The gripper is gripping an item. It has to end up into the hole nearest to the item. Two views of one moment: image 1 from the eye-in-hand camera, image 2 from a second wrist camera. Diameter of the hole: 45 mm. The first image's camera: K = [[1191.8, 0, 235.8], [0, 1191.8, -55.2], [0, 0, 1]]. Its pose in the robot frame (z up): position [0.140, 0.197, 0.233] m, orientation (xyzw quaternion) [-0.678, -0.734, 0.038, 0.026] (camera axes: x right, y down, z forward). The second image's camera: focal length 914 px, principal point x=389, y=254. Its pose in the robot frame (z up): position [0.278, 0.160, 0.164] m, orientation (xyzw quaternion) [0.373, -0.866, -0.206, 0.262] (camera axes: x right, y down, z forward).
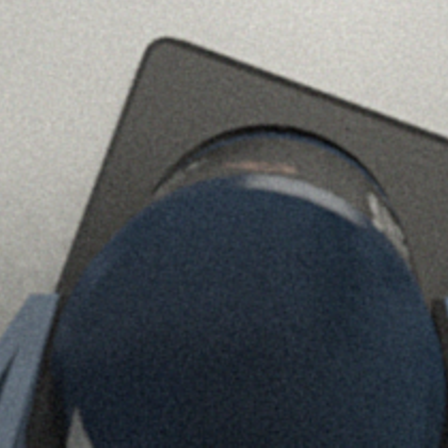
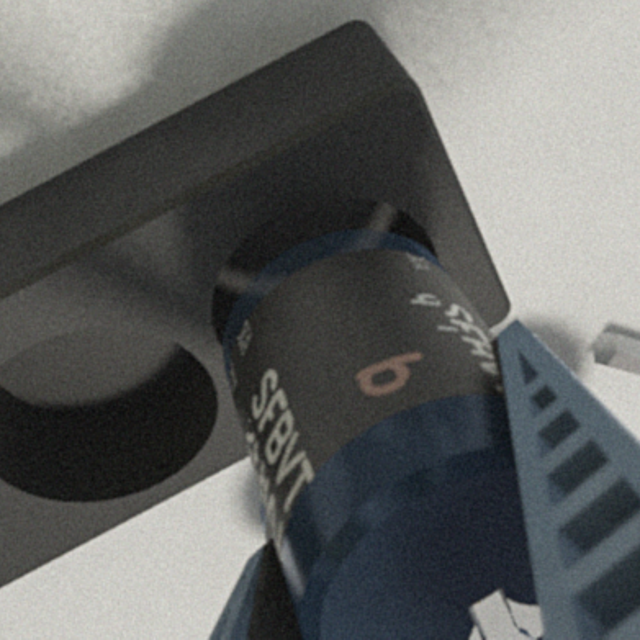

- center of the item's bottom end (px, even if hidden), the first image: x=271, y=270
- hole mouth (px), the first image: x=268, y=258
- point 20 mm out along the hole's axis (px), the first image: x=270, y=281
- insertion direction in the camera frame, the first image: [0.01, 0.09, 1.00]
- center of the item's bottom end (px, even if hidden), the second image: x=340, y=330
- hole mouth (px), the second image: x=329, y=298
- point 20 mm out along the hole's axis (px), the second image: x=358, y=366
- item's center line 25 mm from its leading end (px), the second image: x=383, y=416
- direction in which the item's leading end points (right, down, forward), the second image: [-0.32, -0.49, 0.81]
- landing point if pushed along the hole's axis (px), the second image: x=327, y=299
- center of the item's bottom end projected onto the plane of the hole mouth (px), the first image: x=270, y=260
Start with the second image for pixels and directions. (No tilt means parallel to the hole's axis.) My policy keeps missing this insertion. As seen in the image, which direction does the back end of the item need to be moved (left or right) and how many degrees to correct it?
Left, 2.4 degrees
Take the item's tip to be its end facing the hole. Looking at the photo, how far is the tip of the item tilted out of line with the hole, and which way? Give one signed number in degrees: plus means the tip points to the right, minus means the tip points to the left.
-2.4°
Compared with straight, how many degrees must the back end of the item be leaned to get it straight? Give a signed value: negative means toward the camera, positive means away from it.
+3.8°
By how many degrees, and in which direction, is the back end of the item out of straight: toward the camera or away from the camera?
3.8°, toward the camera
